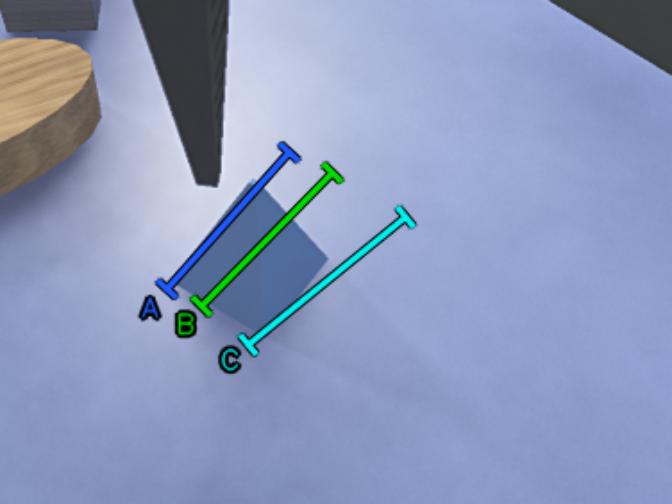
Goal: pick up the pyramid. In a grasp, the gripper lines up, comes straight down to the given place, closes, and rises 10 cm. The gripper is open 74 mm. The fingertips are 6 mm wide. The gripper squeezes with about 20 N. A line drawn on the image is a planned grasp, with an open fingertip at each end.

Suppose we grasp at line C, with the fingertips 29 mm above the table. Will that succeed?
No
